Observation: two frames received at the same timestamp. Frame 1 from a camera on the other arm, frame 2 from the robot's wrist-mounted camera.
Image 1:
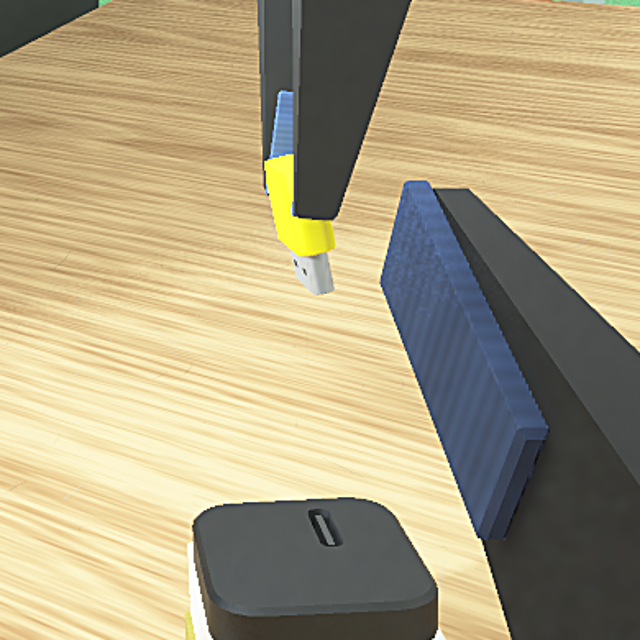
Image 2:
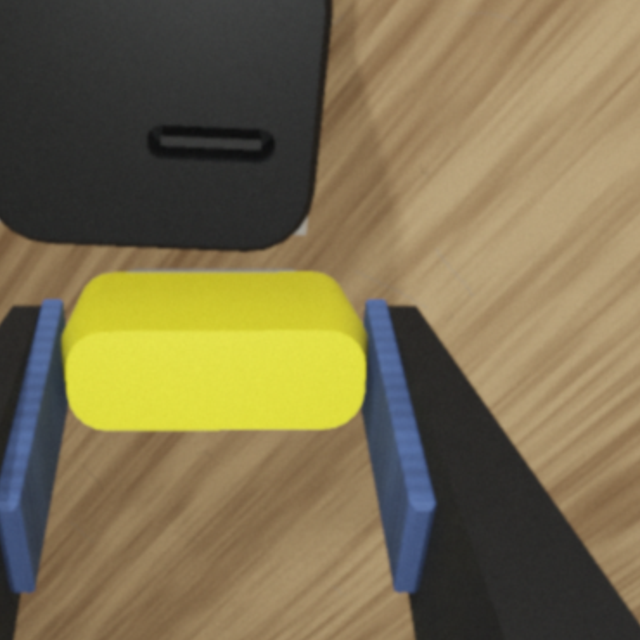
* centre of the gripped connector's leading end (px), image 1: (315,283)
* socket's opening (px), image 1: (324,527)
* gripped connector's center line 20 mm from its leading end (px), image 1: (299,208)
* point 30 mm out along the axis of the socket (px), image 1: (323,422)
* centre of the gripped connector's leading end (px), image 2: (211,292)
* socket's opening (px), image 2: (210,144)
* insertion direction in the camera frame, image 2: [0.00, -0.51, 0.86]
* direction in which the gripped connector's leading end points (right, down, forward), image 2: [-0.02, -0.34, 0.94]
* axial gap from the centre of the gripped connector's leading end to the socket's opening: 67.9 mm
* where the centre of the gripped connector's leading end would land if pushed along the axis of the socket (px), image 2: (212,134)
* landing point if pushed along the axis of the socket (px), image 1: (318,527)

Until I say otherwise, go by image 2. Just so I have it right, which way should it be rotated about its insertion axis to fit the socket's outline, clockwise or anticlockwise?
Clockwise

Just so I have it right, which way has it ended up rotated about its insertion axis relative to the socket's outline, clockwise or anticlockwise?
Anticlockwise

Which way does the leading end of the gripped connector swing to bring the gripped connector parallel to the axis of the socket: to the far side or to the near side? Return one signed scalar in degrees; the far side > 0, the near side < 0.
-10

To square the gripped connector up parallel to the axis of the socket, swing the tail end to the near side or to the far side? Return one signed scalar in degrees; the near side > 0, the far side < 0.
-10

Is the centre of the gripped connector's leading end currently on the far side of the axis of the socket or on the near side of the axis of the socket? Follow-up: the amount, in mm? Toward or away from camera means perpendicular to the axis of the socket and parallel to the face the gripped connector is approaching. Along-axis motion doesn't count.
near side, 1.7 mm
